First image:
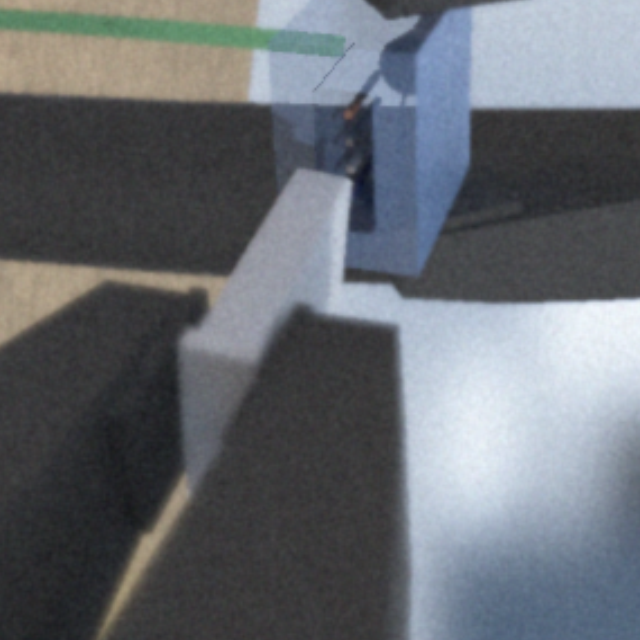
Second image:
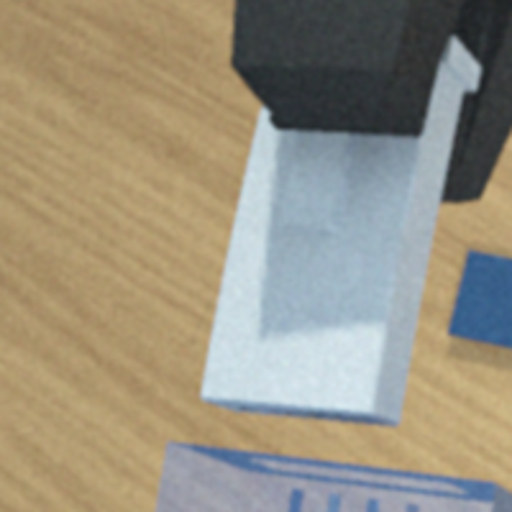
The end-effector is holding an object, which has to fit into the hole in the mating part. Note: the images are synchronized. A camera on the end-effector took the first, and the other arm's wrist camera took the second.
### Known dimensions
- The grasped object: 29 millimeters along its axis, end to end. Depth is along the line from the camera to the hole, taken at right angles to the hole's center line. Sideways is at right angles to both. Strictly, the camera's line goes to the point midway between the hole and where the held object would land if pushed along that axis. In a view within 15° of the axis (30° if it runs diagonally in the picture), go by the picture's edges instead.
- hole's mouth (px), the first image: x=344, y=163
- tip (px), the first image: x=319, y=237
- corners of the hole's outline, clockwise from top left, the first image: x=311, y=87, x=372, y=93, x=376, y=234, x=319, y=228
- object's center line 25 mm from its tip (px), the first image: x=234, y=402
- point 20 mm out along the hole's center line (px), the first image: x=272, y=275
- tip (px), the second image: x=298, y=413
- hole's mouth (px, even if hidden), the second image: x=358, y=476
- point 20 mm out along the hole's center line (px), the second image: x=408, y=211
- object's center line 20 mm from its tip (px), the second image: x=347, y=158
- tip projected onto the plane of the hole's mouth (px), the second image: x=288, y=469
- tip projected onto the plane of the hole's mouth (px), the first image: x=332, y=216
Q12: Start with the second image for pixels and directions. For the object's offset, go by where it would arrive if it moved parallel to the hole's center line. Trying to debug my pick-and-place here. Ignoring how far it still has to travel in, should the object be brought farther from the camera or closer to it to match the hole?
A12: Closer
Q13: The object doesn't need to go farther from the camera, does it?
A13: No, it doesn't.
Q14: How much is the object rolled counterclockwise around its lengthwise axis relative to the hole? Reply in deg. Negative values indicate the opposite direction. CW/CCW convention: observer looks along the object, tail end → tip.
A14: -8
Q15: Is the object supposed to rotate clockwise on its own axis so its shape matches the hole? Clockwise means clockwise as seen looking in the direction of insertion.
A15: no
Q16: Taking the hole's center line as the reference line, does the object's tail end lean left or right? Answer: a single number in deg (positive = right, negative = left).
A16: -1
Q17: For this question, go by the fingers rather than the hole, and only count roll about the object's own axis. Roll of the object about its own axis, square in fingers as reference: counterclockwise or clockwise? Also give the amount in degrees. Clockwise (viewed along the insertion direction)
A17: clockwise, 6°
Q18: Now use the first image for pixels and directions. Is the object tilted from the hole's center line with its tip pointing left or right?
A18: left
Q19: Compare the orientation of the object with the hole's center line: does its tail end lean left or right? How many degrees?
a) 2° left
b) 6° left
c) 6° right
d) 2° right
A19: d
